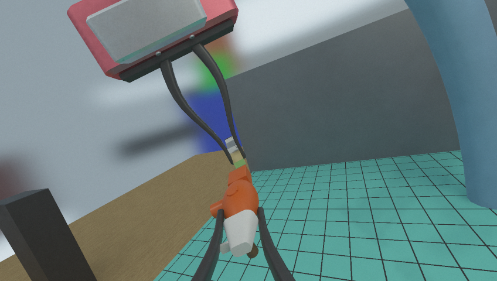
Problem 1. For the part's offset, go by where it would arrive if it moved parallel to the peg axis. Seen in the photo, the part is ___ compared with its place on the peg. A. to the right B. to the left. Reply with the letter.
B
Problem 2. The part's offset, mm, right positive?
-3 mm
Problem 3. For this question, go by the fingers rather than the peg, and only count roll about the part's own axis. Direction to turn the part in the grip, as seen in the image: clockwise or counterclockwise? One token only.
clockwise
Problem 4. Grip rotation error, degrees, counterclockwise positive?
+26°
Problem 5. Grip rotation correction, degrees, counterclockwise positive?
-26°
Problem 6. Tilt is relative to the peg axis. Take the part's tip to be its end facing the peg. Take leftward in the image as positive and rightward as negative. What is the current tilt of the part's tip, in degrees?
-8°
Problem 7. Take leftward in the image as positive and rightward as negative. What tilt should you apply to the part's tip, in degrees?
8°
